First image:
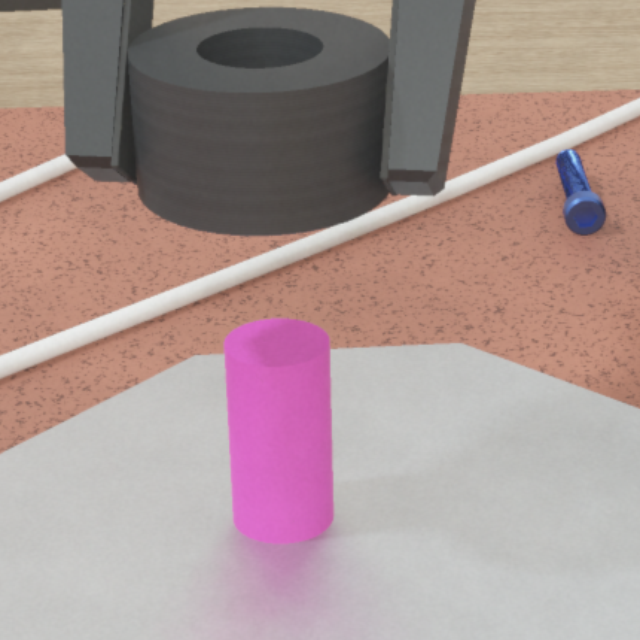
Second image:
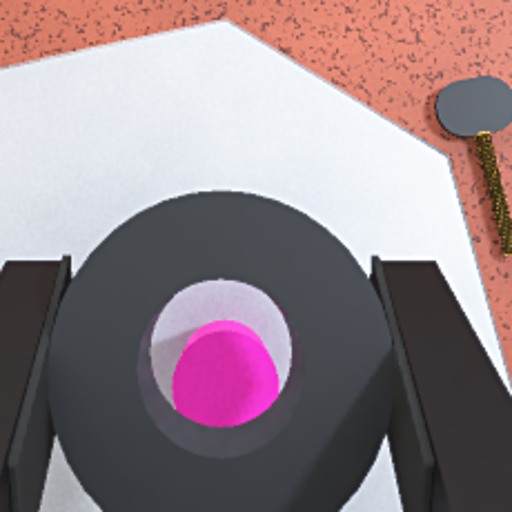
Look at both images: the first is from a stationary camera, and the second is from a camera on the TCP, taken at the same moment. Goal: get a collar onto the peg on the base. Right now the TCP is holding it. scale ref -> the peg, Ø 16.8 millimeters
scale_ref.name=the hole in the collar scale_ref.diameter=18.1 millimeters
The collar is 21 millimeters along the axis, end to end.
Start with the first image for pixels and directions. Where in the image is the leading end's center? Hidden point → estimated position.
(265, 185)
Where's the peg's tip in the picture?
(276, 342)
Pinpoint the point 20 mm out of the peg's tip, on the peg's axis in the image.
(272, 225)
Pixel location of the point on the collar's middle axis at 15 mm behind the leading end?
(261, 88)
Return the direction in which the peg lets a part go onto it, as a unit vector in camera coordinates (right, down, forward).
[0.01, 0.88, 0.47]
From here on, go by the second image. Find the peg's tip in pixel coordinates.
(225, 387)
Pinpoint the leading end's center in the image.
(221, 350)
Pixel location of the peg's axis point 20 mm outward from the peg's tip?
(226, 404)
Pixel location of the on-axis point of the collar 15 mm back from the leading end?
(221, 361)
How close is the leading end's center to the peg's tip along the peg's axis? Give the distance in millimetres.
30.0 mm
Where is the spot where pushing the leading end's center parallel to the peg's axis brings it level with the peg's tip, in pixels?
(221, 335)
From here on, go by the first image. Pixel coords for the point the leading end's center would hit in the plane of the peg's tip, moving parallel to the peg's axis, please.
(272, 365)
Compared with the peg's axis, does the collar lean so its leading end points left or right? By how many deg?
0°
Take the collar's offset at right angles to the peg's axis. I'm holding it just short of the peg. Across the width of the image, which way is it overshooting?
To the left.
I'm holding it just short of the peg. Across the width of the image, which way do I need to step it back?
To the right.
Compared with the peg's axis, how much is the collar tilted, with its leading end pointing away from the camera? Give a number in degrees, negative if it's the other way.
0
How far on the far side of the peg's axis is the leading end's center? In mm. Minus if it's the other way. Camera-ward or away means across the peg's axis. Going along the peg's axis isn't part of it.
-7.7
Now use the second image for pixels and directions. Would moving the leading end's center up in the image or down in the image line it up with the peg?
down
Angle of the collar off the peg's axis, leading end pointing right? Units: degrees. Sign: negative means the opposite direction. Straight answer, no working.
0
